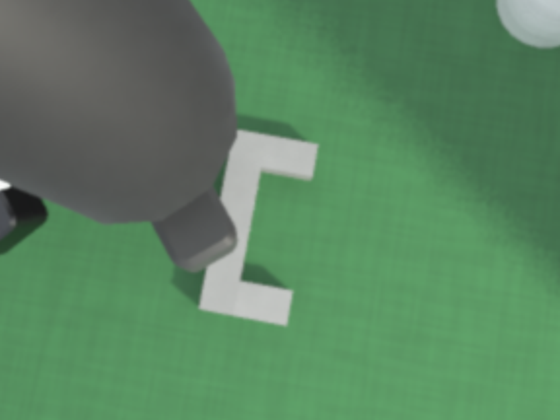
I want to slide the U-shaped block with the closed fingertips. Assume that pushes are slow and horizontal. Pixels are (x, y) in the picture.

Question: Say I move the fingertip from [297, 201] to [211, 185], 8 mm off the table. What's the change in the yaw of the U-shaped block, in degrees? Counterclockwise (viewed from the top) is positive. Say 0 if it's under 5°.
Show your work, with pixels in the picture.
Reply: In the picture, it goes mostly left.
The center of mass is at [249, 224].
The push's line passes above the center of mass.
Pushing left, above the center of mass, turns it counterclockwise.
Answer: 29
